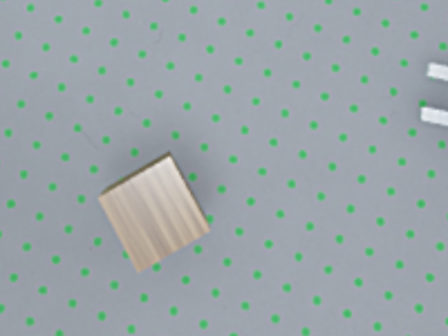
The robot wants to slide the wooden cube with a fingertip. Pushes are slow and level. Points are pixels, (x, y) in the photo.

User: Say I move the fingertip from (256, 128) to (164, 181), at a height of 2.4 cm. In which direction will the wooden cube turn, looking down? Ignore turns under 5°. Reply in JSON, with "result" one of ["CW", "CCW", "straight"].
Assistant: {"result": "CCW"}
